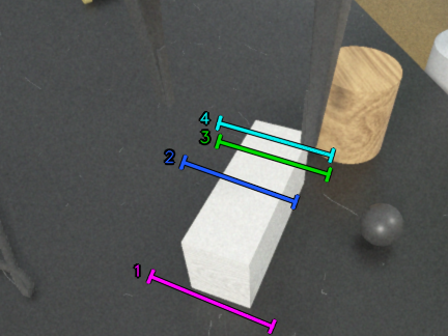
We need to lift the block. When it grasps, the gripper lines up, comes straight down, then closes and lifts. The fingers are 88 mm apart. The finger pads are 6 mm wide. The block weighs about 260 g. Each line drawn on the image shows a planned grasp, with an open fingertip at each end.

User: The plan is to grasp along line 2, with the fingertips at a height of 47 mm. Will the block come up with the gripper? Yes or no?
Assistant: Yes
